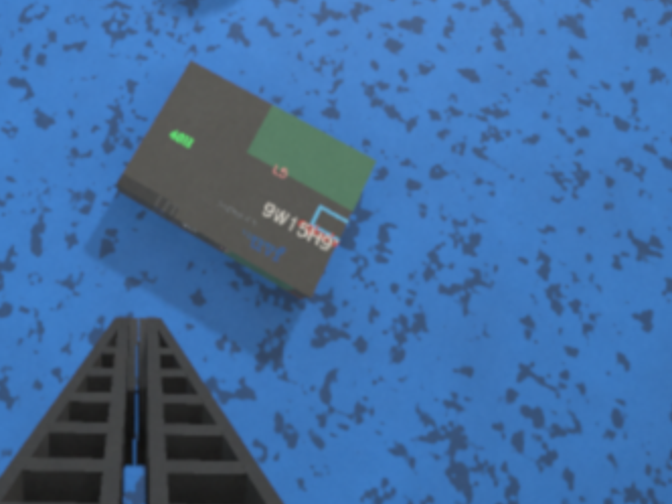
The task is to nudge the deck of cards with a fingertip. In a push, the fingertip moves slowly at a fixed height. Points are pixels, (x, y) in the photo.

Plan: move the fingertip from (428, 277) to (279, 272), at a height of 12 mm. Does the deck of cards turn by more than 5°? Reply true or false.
true
